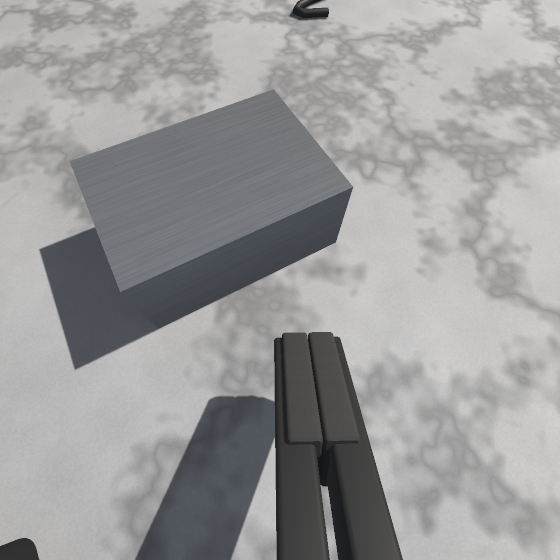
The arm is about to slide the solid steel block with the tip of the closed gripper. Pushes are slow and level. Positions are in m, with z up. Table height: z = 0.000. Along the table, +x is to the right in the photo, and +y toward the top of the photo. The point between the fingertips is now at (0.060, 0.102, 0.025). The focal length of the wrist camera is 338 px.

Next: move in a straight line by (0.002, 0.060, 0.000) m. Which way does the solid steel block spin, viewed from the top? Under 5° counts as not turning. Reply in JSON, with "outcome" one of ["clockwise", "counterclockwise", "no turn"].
{"outcome": "counterclockwise"}

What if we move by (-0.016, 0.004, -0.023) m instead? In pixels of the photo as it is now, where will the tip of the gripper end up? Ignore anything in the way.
(257, 356)

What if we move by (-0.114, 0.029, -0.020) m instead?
(6, 290)

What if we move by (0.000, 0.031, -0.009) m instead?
(301, 274)

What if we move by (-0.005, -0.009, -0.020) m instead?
(287, 393)
